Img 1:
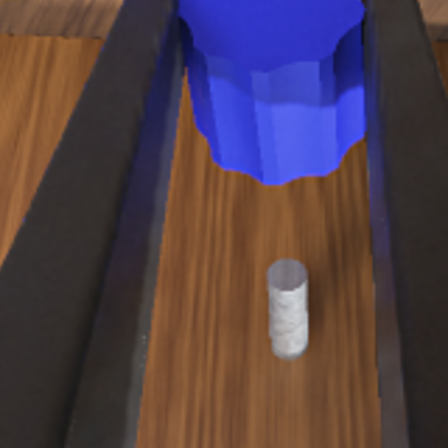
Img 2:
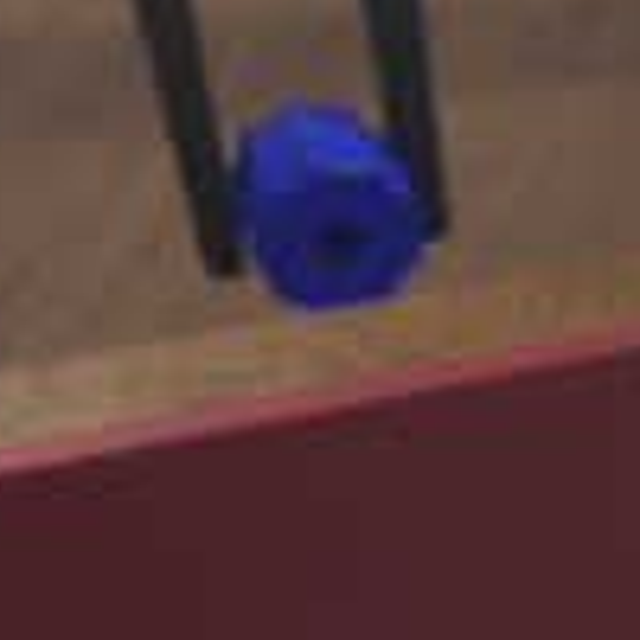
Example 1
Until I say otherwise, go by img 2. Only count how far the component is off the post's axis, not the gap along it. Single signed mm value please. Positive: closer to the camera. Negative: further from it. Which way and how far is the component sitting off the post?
1.4
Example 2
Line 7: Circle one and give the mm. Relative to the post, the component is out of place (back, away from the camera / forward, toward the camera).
Forward, toward the camera, 1.4 mm
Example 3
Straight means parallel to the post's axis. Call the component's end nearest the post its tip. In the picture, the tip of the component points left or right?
right
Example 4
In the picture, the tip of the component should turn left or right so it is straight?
left
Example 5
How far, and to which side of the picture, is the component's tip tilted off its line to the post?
2° to the right
